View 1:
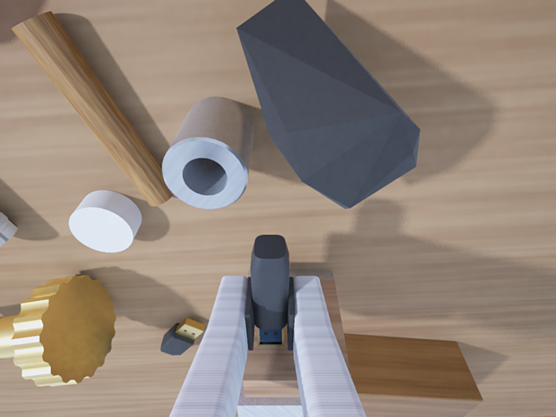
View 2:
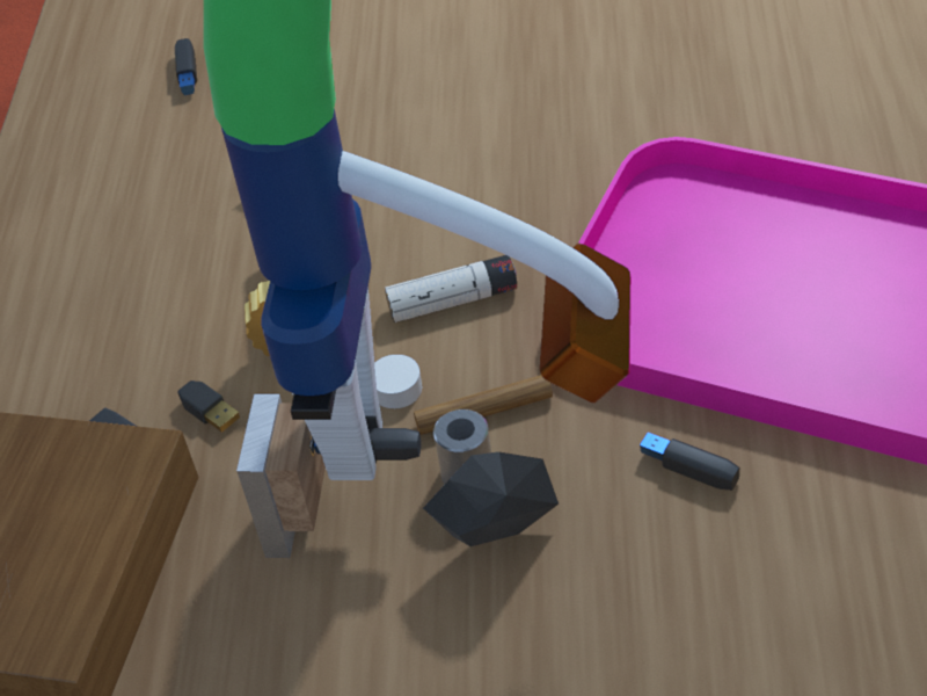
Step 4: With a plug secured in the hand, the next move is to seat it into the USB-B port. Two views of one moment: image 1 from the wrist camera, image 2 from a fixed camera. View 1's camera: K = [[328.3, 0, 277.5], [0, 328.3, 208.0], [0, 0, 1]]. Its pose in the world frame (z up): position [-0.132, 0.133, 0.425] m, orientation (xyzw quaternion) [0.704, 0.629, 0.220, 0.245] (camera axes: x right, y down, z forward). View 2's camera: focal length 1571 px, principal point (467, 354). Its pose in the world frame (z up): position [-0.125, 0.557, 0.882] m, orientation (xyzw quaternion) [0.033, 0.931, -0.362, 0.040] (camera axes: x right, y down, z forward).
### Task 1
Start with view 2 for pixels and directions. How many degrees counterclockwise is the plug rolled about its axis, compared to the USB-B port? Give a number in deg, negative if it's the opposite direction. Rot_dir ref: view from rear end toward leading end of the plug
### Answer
0.0
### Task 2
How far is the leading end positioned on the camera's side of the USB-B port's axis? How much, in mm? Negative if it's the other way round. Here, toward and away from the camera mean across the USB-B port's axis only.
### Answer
0.1
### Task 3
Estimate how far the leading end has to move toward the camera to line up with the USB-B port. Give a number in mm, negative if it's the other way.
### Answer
-0.1
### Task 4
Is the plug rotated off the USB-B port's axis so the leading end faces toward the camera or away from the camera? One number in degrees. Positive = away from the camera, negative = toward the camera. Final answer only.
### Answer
0.2
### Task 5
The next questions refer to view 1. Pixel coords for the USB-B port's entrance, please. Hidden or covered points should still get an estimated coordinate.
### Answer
(271, 335)
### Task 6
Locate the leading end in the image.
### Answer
(271, 332)
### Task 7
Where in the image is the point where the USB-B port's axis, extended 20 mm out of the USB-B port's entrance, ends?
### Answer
(270, 302)
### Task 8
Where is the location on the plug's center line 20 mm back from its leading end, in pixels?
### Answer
(270, 300)
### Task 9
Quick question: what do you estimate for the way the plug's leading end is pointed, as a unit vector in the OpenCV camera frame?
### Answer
[-0.01, 0.78, 0.62]
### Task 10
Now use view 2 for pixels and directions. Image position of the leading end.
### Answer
(316, 444)
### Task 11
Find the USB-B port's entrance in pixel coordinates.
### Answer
(312, 444)
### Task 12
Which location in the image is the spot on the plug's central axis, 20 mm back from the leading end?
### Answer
(361, 444)
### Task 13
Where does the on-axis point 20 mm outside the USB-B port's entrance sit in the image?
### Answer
(357, 444)
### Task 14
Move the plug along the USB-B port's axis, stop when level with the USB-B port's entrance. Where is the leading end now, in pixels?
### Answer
(312, 444)
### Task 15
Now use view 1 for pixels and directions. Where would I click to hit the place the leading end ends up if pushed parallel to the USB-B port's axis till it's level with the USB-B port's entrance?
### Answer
(271, 335)
